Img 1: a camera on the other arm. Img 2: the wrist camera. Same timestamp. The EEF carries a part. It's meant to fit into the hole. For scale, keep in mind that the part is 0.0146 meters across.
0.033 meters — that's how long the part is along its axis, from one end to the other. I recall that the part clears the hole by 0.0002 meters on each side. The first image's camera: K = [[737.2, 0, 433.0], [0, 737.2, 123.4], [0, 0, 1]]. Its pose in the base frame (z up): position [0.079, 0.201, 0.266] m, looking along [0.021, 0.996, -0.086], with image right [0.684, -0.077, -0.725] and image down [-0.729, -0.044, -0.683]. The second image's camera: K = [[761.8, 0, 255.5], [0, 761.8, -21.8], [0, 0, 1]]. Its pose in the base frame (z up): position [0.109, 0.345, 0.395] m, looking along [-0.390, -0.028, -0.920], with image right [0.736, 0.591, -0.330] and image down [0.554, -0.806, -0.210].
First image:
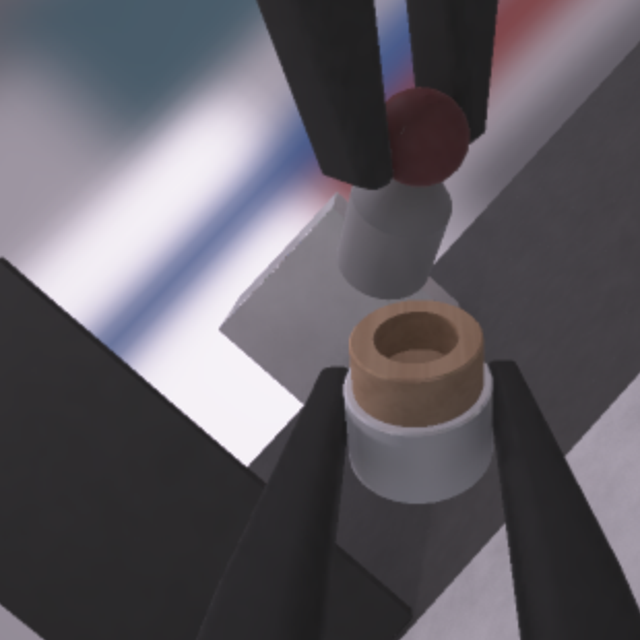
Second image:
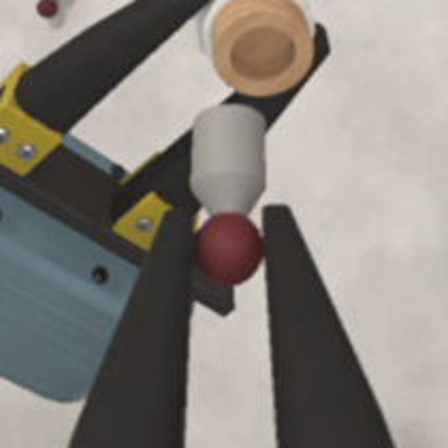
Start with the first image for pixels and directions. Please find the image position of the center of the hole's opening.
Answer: (416,336)
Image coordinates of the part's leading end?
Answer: (383,262)
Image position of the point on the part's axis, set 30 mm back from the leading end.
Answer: (426,114)
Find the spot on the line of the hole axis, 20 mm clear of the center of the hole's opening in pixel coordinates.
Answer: (411,233)
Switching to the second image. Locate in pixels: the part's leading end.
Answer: (229,120)
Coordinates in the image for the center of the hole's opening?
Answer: (263,54)
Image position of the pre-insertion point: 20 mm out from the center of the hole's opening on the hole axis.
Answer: (272,107)
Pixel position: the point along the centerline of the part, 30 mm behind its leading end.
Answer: (228,270)
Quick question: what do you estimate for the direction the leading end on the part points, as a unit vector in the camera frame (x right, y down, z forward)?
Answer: [-0.02, -0.78, 0.62]
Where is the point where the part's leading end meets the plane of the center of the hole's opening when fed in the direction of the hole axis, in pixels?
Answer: (224,67)
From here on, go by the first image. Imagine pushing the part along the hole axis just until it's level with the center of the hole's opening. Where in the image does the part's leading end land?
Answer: (390,367)
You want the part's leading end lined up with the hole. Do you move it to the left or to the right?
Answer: Right
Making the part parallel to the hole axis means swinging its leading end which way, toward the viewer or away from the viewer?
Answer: Toward
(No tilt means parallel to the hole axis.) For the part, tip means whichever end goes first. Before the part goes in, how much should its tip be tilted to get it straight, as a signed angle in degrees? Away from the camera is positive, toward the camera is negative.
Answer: -21.5°
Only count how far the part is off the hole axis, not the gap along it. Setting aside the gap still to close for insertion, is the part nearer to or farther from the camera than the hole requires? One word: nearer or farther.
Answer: nearer
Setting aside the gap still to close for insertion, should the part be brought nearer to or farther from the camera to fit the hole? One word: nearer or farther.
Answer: farther
